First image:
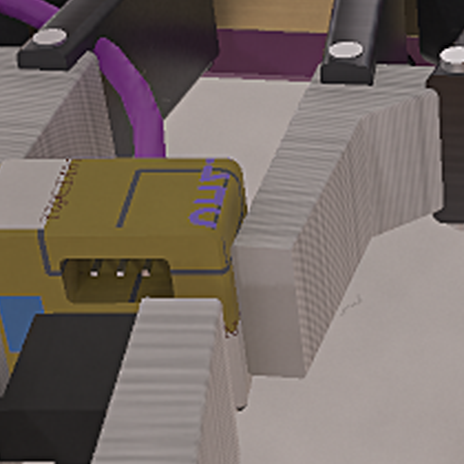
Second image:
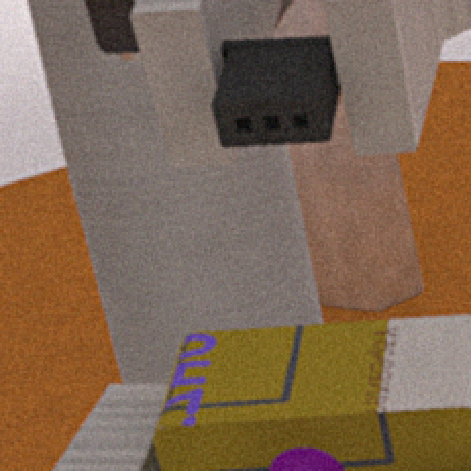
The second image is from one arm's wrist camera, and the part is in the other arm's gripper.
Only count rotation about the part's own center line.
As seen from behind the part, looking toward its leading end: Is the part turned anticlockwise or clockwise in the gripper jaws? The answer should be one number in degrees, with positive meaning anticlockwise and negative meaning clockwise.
1

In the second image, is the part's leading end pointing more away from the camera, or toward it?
Toward
